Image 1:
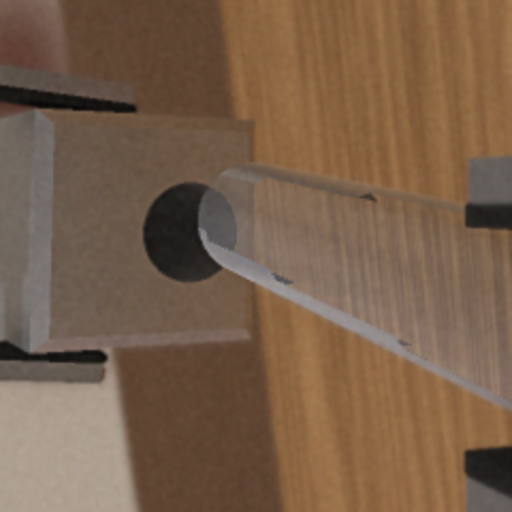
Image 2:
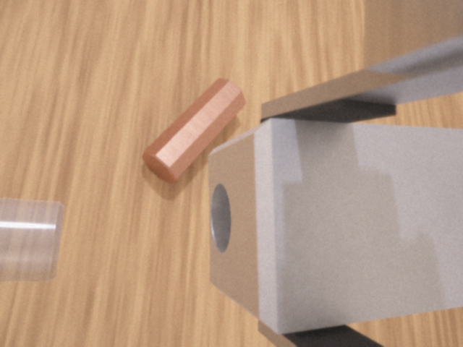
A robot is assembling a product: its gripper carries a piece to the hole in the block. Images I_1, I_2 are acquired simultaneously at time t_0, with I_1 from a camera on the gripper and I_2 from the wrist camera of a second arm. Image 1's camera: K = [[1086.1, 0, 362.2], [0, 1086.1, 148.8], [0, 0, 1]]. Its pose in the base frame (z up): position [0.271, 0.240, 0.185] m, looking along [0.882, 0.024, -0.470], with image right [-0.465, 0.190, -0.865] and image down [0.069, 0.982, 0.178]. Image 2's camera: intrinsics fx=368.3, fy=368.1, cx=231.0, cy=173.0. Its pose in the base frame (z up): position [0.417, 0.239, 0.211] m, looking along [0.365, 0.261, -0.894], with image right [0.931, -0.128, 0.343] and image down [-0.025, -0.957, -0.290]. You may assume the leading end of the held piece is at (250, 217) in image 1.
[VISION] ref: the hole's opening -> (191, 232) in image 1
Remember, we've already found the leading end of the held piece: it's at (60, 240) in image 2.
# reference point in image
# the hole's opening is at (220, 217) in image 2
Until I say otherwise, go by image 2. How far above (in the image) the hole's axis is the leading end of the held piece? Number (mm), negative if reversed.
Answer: -3.5

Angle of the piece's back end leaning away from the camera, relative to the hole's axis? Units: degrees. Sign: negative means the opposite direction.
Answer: -6

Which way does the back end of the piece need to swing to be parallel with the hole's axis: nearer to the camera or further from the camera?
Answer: further

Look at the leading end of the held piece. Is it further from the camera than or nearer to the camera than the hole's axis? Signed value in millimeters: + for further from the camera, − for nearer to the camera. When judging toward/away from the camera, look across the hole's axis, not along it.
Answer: -4.9

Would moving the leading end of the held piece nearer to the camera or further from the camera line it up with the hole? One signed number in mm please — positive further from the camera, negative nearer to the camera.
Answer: 4.9
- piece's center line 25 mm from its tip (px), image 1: (319, 241)
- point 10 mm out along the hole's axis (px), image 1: (214, 234)
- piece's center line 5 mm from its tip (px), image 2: (32, 240)
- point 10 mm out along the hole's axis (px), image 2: (179, 219)
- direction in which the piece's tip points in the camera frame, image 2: [0.91, 0.10, 0.40]
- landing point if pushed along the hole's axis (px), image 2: (226, 232)
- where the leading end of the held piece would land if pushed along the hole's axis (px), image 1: (162, 213)
